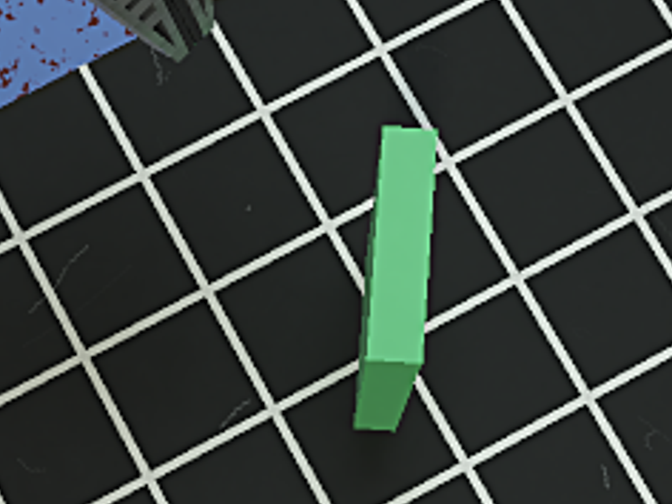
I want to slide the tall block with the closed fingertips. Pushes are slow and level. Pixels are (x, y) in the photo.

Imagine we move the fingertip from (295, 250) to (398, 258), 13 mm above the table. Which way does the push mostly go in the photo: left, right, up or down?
right

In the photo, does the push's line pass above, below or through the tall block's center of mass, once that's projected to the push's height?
Above it

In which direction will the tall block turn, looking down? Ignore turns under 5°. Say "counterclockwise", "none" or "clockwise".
clockwise
